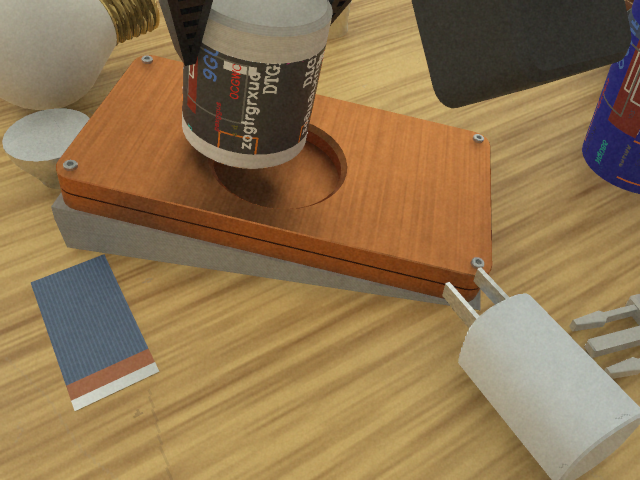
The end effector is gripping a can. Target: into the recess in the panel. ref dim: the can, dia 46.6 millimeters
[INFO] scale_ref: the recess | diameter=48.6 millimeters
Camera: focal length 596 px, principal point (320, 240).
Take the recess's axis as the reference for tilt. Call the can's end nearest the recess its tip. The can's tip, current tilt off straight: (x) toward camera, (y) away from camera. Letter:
x
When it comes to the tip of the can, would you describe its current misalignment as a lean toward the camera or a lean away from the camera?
Toward
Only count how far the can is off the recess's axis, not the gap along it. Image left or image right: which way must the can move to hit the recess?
Image right
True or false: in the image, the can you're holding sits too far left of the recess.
True
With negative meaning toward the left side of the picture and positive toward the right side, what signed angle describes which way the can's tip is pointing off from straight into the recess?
-2.2°
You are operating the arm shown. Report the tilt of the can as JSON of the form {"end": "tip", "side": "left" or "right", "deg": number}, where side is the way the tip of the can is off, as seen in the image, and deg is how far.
{"end": "tip", "side": "left", "deg": 2.2}
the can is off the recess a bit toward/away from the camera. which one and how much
away, 9.1 mm
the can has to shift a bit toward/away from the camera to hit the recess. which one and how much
toward, 9.1 mm
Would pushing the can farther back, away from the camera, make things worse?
Yes
